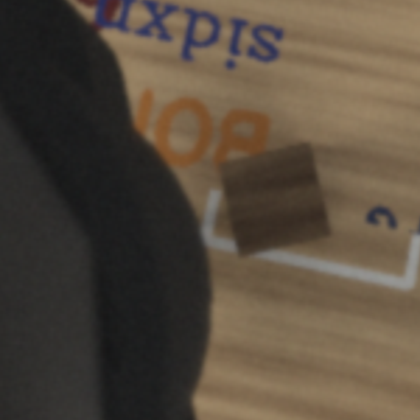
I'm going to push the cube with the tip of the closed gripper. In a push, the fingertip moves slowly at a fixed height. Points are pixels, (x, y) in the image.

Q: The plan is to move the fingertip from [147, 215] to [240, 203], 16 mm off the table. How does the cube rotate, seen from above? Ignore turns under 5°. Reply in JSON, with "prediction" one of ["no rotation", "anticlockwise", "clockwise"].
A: {"prediction": "no rotation"}
